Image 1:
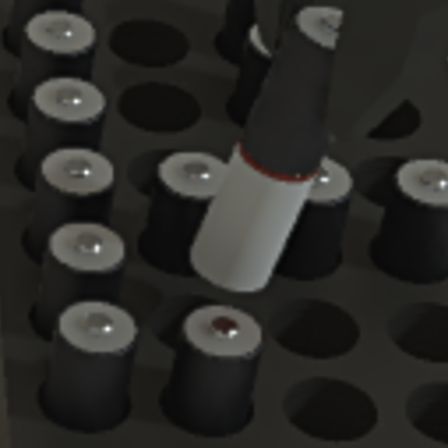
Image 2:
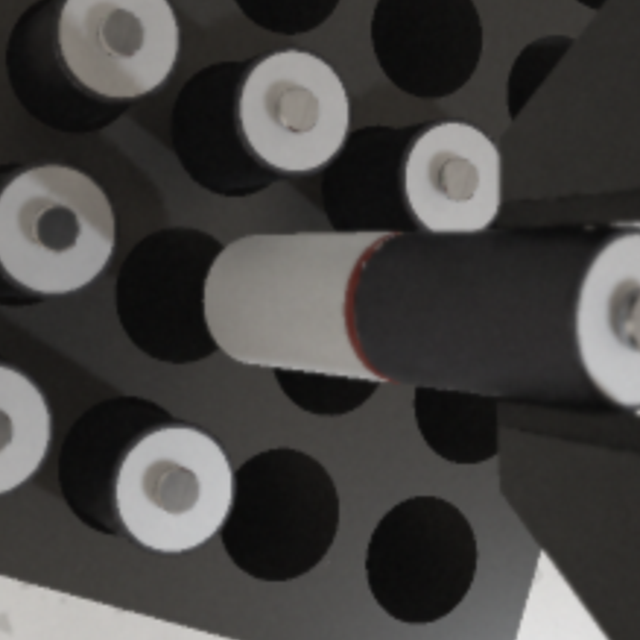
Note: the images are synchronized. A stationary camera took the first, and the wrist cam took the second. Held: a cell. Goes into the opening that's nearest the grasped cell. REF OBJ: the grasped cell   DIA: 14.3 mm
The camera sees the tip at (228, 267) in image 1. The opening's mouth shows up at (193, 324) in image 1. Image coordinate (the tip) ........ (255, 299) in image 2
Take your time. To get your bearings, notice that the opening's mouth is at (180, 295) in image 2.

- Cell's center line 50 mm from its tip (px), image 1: (335, 29)
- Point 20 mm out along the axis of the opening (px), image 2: (247, 297)
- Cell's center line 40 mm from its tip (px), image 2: (534, 314)
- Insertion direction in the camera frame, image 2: [-0.31, 0.00, 0.95]
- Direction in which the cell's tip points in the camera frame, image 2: [-0.49, -0.02, 0.87]
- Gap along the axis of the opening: 12.4 mm
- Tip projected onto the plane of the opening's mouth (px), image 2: (213, 297)
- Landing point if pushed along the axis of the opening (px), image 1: (216, 320)
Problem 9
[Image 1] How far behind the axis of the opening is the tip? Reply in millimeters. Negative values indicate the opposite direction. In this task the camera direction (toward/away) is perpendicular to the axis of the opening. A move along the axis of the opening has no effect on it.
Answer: 2.1
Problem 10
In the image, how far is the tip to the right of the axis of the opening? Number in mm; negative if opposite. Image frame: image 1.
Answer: 3.8
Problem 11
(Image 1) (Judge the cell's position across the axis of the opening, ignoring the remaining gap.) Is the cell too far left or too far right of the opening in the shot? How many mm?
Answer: Right, 3.8 mm
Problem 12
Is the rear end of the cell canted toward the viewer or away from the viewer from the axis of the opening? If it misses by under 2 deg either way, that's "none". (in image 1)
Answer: Away
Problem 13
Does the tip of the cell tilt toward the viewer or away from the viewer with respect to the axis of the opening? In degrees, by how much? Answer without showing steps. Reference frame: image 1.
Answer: Toward, 5 deg
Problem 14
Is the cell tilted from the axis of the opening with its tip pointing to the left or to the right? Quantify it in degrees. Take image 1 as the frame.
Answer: Left, 10 deg
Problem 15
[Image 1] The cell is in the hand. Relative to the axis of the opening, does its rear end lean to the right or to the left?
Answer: Right
